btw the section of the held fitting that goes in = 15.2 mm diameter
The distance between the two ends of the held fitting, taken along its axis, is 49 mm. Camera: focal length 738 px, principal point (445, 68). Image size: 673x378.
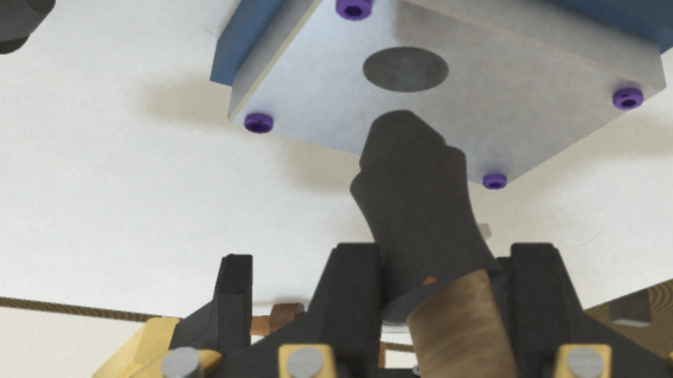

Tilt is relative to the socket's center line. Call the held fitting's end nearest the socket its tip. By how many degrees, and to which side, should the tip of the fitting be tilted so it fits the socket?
16° to the right
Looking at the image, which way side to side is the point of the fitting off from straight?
Left
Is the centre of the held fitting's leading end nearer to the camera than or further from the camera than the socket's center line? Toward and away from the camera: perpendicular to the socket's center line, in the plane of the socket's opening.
Nearer
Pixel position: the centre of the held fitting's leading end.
(393, 122)
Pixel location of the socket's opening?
(405, 70)
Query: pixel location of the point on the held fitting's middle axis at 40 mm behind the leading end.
(460, 351)
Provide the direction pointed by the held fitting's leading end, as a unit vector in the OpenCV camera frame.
[-0.28, -0.81, 0.51]
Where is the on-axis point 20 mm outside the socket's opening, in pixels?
(402, 167)
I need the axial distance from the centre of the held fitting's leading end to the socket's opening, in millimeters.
13.1 mm
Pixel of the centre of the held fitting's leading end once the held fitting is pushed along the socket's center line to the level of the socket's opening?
(395, 59)
